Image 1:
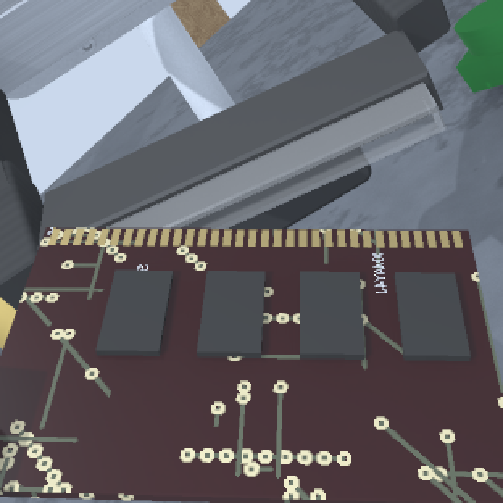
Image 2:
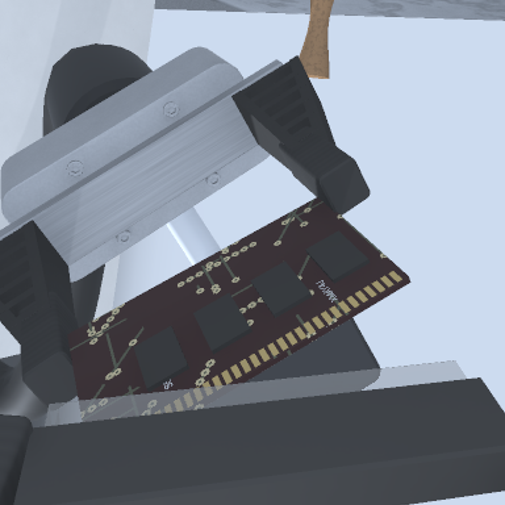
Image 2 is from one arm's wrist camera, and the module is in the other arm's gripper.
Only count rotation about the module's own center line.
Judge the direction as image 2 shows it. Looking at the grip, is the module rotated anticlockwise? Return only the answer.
No
